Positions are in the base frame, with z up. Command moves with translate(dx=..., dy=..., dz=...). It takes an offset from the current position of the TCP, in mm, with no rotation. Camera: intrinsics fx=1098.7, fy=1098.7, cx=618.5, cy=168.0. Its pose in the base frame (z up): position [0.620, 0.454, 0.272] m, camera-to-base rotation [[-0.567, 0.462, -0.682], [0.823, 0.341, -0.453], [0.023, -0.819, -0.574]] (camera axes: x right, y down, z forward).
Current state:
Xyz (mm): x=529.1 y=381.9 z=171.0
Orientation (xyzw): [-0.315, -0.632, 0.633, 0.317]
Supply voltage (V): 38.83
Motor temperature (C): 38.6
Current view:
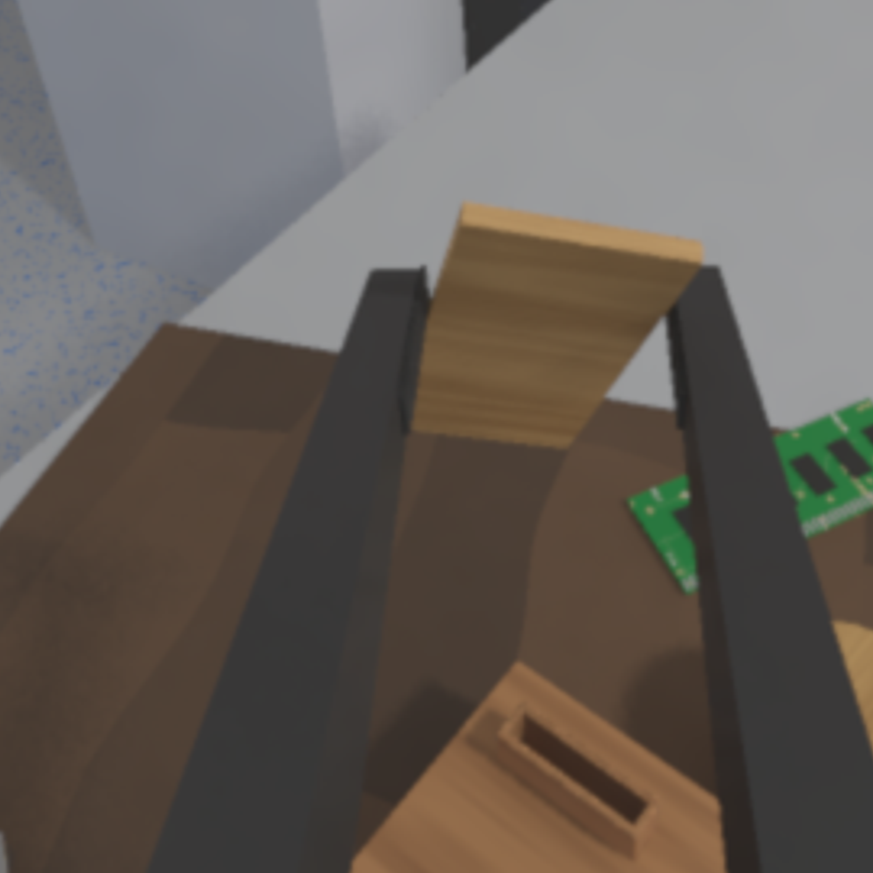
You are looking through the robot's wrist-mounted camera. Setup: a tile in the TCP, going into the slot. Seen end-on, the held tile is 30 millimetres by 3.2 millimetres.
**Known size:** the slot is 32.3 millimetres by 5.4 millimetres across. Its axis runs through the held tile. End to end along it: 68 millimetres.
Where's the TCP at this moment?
x=529.1 y=381.9 z=171.0
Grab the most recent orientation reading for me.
[-0.315, -0.632, 0.633, 0.317]
